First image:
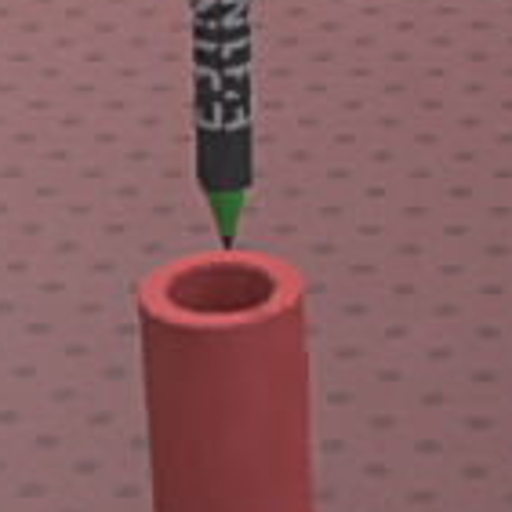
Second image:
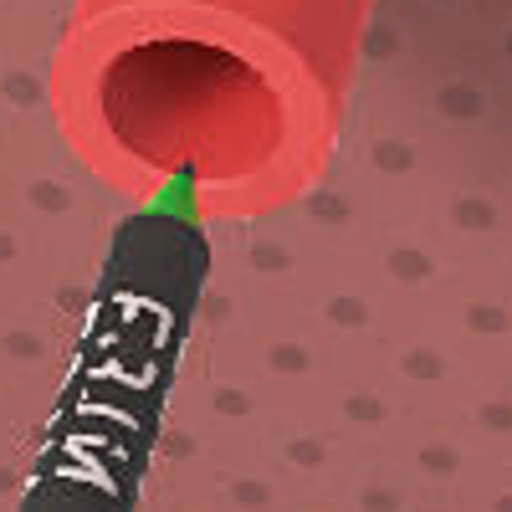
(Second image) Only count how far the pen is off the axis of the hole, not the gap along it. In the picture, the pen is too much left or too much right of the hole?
Too much right

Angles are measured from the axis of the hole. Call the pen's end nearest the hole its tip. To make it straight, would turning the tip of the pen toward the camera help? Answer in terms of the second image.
Yes

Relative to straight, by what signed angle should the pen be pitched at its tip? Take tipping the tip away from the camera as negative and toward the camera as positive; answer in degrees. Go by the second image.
+3°
